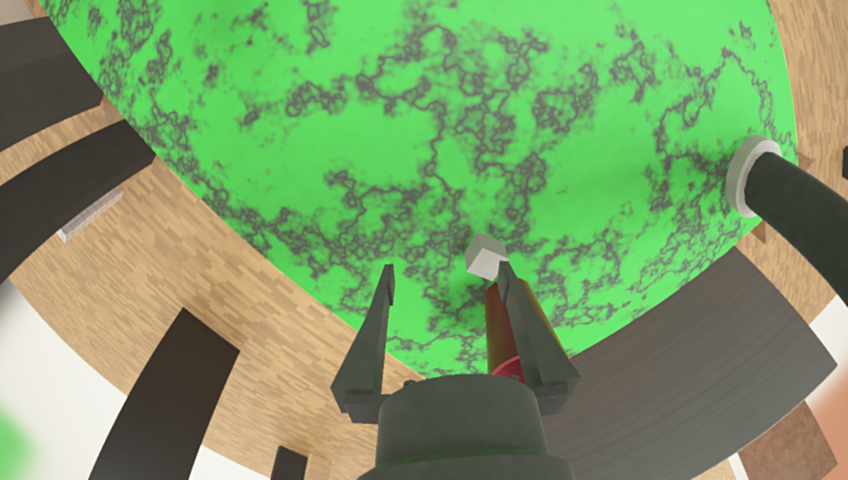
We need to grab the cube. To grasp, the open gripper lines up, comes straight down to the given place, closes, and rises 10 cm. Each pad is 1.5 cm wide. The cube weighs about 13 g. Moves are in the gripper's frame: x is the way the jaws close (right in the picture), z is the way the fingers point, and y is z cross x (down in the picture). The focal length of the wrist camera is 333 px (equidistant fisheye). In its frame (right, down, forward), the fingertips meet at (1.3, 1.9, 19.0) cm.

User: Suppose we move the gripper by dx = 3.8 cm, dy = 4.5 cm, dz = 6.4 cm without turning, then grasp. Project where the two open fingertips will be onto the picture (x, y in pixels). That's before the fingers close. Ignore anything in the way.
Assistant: (451, 267) and (522, 265)

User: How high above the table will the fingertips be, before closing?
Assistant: 1.7 cm

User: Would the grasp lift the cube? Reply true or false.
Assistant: true
